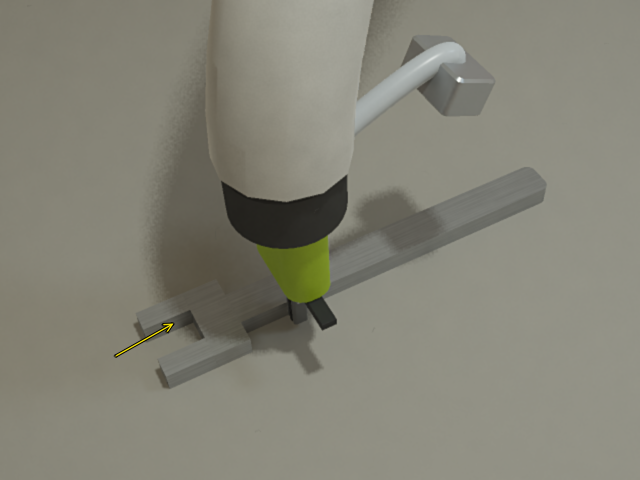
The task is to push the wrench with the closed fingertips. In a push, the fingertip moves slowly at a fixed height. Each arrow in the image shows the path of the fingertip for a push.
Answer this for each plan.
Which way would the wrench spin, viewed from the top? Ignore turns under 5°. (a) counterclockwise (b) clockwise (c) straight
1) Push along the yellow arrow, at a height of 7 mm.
c
